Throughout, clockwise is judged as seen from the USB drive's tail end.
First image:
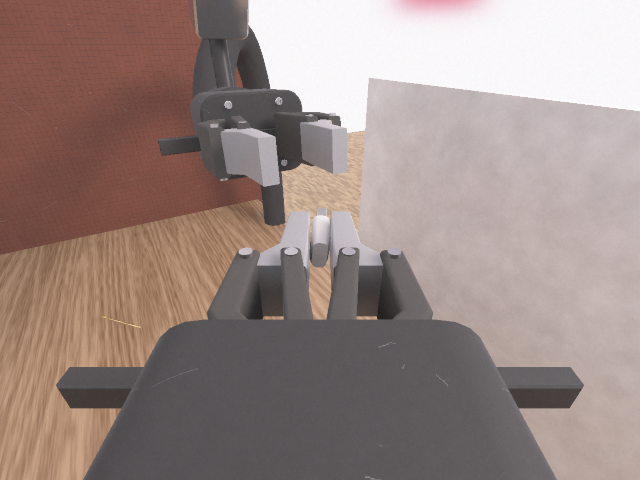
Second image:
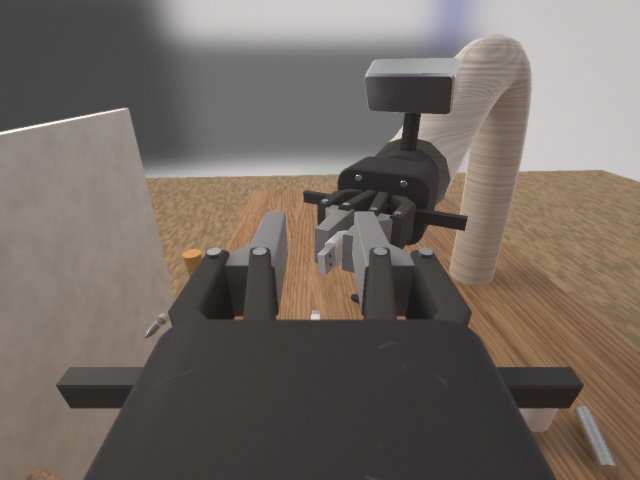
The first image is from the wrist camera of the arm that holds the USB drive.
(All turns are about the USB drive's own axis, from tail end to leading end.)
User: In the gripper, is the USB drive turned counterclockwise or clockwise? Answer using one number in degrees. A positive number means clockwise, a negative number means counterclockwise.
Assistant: +6
